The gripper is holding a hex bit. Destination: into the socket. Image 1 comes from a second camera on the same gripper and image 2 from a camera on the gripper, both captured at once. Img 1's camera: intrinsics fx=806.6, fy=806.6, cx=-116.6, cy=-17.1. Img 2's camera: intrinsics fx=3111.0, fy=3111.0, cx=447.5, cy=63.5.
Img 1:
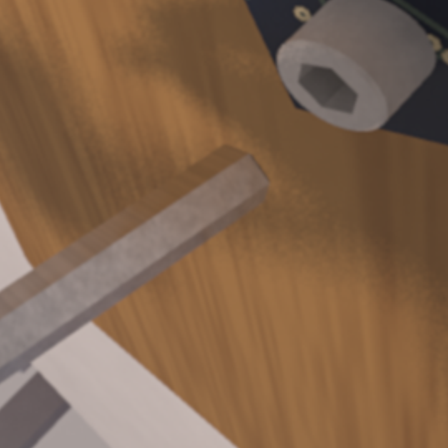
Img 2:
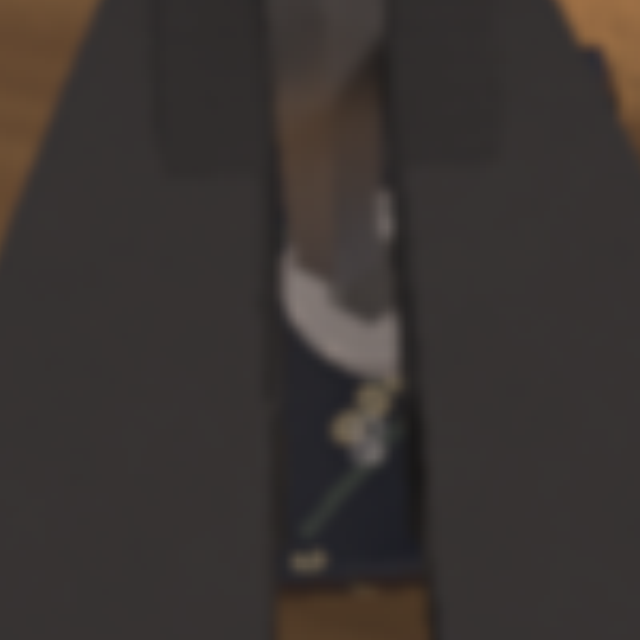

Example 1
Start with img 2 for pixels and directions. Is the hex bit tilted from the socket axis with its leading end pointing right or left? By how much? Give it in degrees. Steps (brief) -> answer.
Leading end at (335, 242)
30 mm back along its center line: (328, 93)
If it were straight, that would be at (238, 143)
The difference has a component of 88.1 px right
At about 19.89 px/mm, that's 88.1 / 19.89 = 4.4 mm
Its tail end leans asin(4.4 / 30) = 8° that way, so its leading end points left
Answer: left, 8°

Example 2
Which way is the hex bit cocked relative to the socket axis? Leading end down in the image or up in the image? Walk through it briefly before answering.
Leading end at (335, 242)
30 mm back along its center line: (328, 93)
If it were straight, that would be at (238, 143)
The difference has a component of 49.6 px up in the image
At about 19.75 px/mm, that's 49.6 / 19.75 = 2.5 mm
Its tail end leans asin(2.5 / 30) = 5° that way, so its leading end points down in the image
Answer: down

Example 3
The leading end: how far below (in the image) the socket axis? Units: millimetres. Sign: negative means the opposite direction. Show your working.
Leading end at (335, 242), socket at (368, 274)
Gap along the axis ≈ 12.1 mm
Pushed straight in, it lands at (366, 274)
Its miss has a component of 0.6 px up in the image
Scale that way ≈ 15.82 px/mm
Offset = 0.6 / 15.82 = 0.0 mm
Answer: 0.0
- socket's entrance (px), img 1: (326, 88)
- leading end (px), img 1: (247, 170)
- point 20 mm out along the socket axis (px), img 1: (190, 226)
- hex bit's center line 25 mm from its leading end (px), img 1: (25, 319)
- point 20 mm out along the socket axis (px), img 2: (315, 220)
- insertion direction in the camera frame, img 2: [0.13, 0.22, 0.97]
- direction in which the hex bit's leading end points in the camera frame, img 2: [-0.02, 0.30, 0.95]
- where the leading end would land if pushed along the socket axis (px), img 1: (326, 89)
